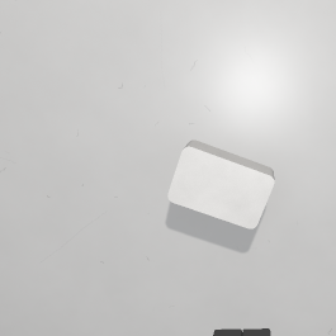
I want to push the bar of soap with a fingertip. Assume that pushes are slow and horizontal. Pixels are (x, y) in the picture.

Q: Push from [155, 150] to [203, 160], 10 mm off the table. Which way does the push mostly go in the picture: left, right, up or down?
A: right

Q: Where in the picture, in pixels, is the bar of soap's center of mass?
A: [222, 184]

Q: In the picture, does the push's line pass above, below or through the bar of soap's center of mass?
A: Above it

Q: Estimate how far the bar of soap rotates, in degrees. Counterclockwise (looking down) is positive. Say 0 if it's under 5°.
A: -15
